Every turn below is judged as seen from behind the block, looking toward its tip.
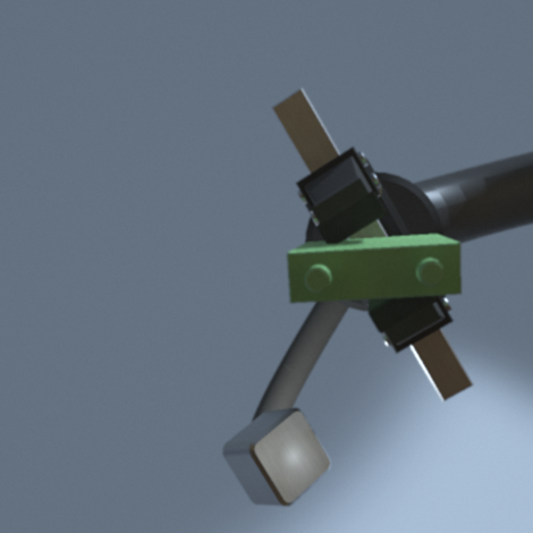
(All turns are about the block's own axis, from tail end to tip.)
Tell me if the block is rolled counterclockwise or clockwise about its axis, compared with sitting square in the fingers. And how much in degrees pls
Counterclockwise, 28°
